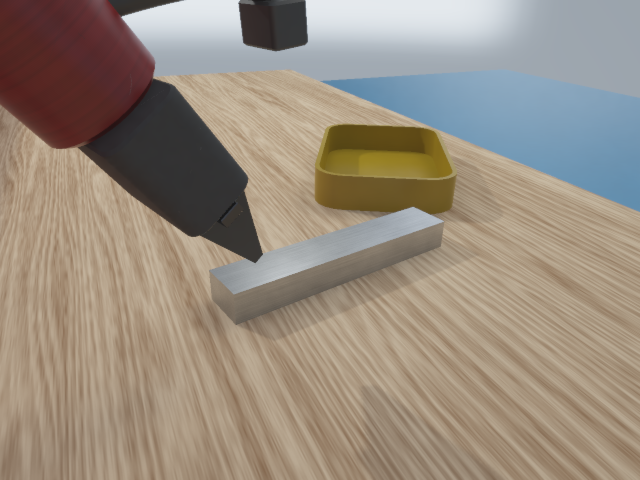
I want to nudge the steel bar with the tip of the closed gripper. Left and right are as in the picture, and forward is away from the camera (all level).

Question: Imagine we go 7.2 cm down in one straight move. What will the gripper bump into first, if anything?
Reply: The table
